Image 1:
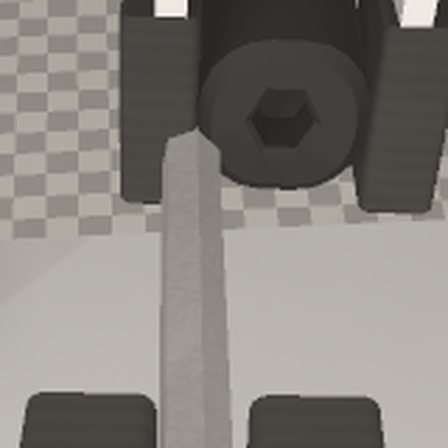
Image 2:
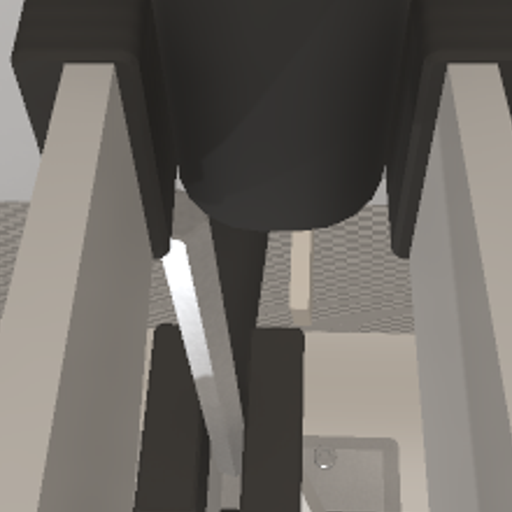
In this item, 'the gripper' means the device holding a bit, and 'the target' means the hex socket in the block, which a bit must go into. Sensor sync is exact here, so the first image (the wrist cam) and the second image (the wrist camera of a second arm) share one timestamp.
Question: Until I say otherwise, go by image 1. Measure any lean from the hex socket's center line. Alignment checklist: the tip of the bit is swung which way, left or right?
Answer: left
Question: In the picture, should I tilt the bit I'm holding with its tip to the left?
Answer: No
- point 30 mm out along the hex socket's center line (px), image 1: [293, 286]
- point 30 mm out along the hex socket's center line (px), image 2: [280, 303]
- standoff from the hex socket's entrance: 8.5 mm
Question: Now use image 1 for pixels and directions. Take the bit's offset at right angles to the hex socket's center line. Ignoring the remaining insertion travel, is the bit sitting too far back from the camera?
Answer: No.
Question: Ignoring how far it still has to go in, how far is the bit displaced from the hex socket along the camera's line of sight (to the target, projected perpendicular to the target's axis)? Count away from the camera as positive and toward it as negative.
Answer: -1.2 mm
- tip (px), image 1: [190, 156]
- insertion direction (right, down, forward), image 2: [0.00, -0.61, -0.79]
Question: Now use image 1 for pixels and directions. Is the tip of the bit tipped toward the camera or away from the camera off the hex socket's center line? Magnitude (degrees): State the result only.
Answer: 0°
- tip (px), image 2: [180, 213]
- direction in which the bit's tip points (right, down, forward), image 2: [-0.03, -0.61, -0.79]
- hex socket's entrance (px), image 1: [283, 123]
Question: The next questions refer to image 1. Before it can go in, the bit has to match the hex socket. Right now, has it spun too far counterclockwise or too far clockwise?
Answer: counterclockwise
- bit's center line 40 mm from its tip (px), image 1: [194, 410]
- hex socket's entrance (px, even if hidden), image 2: [280, 162]
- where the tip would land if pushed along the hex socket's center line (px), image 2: [172, 166]
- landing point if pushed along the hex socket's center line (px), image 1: [191, 115]
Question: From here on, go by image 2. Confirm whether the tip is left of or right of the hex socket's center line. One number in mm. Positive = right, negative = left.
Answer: -9.7
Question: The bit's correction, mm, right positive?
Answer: 9.7 mm
